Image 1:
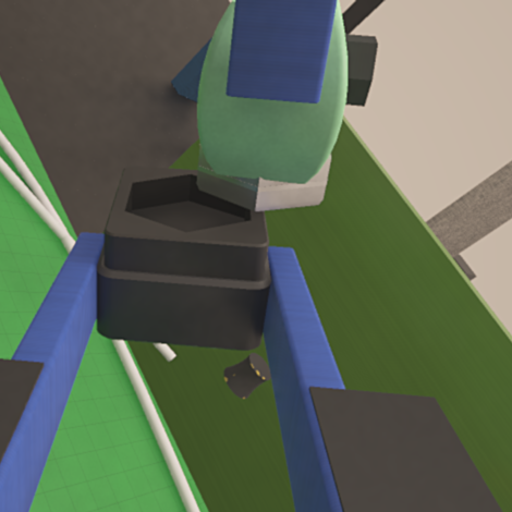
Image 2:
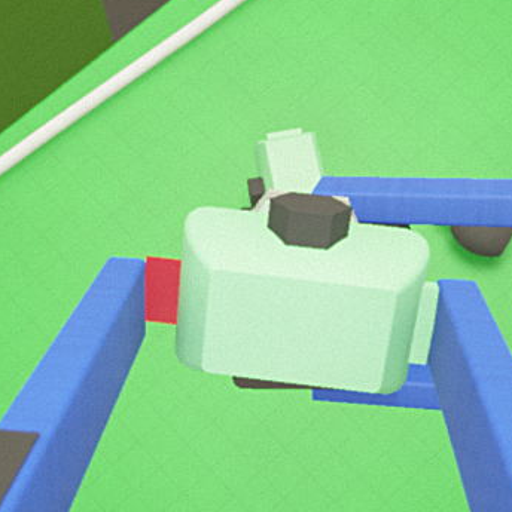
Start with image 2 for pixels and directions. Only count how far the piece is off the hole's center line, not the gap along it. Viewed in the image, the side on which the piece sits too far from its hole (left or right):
Left
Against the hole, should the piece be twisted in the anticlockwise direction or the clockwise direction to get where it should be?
anticlockwise
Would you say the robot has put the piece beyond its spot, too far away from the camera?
No
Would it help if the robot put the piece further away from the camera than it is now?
Yes
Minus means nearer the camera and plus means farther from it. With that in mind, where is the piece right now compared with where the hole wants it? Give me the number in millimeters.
-14 mm
